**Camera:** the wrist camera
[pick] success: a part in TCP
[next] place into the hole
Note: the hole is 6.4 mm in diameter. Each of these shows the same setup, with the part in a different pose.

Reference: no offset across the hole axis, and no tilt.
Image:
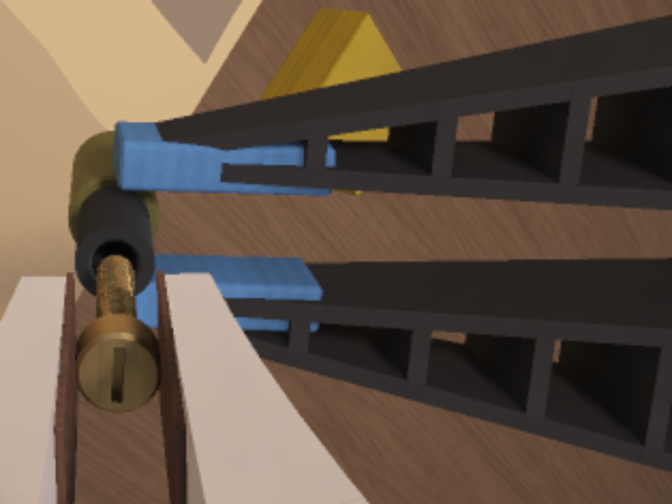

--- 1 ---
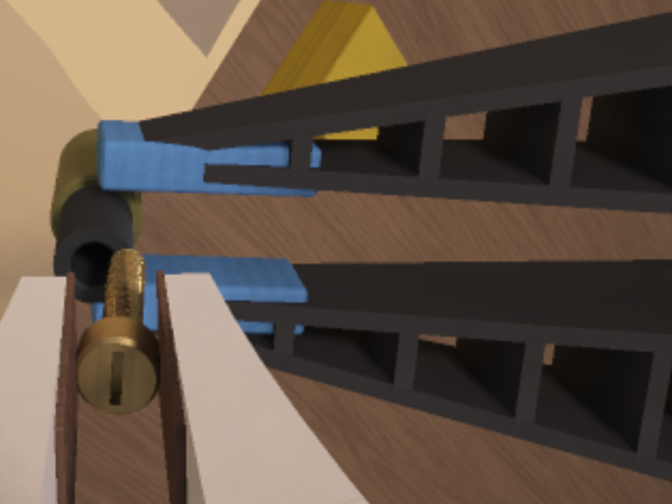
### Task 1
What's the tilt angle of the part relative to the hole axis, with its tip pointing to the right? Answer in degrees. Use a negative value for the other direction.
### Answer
3
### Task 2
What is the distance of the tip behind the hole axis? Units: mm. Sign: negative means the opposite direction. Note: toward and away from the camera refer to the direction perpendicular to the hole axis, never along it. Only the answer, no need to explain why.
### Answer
0
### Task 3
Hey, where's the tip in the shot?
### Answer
(127,264)
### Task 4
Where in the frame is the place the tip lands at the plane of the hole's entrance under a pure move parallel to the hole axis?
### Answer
(127,263)

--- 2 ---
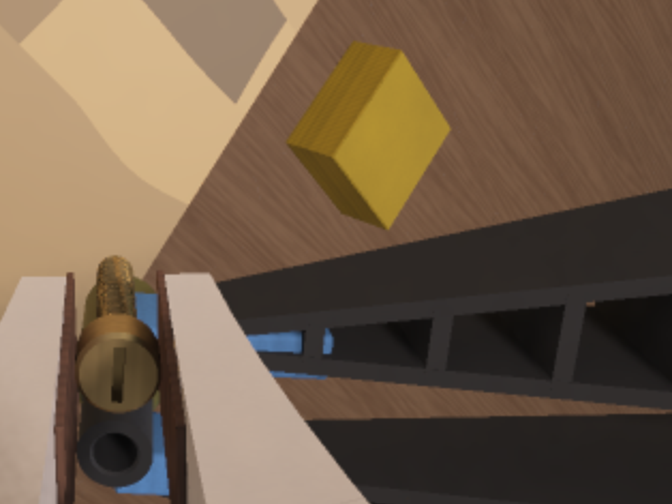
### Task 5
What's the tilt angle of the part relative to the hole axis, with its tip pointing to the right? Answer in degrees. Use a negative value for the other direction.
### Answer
-2
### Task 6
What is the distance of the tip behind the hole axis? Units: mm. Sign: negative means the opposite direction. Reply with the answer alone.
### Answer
-29
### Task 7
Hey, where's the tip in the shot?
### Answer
(115,271)
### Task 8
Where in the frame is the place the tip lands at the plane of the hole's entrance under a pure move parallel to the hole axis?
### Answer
(115,265)

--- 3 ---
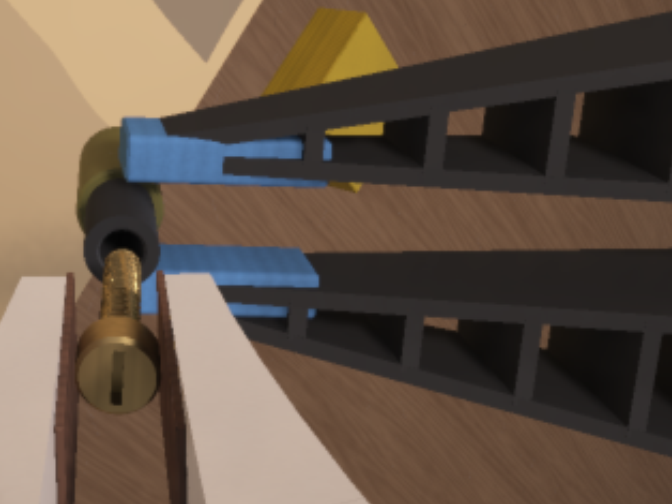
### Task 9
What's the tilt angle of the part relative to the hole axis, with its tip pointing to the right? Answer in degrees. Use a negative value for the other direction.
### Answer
2
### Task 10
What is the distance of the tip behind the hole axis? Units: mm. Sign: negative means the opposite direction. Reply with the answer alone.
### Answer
-2
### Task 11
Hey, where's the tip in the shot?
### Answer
(122,265)
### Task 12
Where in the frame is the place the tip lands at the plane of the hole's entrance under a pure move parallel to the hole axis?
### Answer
(121,238)
